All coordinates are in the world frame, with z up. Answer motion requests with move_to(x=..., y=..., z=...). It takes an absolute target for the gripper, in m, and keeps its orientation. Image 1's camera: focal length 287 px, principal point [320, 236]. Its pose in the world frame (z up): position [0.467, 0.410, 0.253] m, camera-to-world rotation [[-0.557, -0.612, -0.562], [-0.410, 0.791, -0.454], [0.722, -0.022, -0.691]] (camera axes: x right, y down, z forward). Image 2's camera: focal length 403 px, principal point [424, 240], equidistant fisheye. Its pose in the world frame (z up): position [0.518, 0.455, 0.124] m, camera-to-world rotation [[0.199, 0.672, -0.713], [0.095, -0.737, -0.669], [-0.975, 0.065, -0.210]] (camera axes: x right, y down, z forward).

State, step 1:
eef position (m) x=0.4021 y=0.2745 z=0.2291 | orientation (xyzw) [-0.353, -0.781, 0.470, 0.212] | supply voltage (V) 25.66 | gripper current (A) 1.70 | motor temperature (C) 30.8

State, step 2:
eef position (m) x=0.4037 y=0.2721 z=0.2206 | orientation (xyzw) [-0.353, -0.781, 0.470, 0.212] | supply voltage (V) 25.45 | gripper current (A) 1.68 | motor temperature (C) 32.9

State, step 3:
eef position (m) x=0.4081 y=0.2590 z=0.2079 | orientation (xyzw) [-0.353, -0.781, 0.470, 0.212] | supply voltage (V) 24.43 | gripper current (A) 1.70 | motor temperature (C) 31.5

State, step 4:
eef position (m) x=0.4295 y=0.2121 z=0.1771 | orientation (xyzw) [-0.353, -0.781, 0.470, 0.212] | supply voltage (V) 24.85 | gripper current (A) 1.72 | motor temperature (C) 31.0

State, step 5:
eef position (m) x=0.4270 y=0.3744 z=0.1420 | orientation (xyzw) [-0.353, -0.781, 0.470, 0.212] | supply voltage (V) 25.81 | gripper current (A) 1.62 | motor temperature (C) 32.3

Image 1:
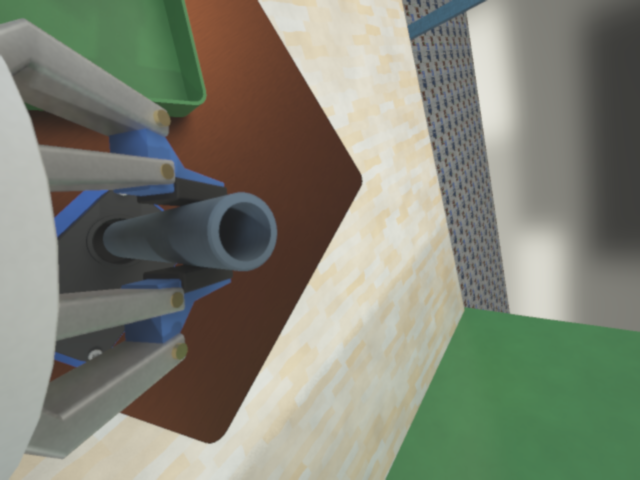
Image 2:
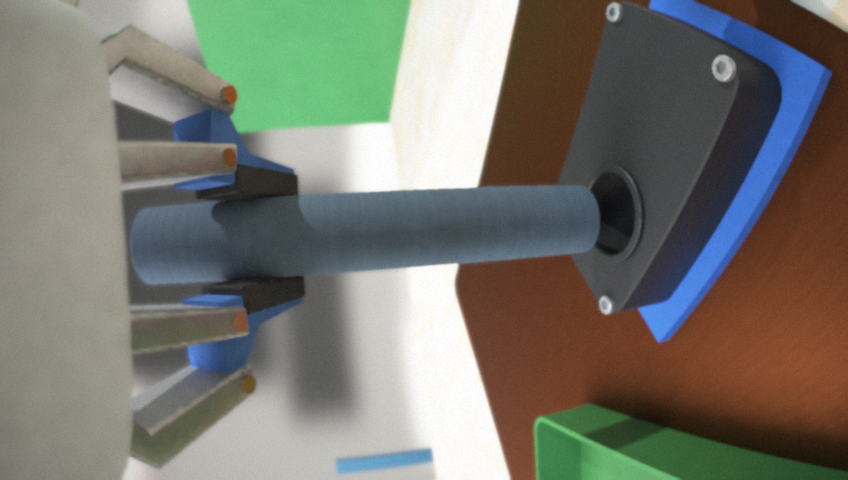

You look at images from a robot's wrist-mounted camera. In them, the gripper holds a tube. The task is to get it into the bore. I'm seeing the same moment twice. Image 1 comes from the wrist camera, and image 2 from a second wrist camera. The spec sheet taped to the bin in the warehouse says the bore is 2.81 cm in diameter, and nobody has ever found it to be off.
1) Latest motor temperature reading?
32.3 C
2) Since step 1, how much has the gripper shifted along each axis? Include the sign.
x=0.0249 y=0.0999 z=-0.0871
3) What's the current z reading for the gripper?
0.1420 m
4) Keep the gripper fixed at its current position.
move_to(x=0.4270, y=0.3744, z=0.1420)
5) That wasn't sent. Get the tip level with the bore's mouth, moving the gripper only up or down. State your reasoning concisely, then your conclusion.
Now at x=0.4270 y=0.3744 z=0.1420
Move by x=0.0000 y=0.0000 z=-0.0122
x: 0.4270 + 0.0000 = 0.4270
y: 0.3744 + 0.0000 = 0.3744
z: 0.1420 - 0.0122 = 0.1298
Final answer: move_to(x=0.4270, y=0.3744, z=0.1298)
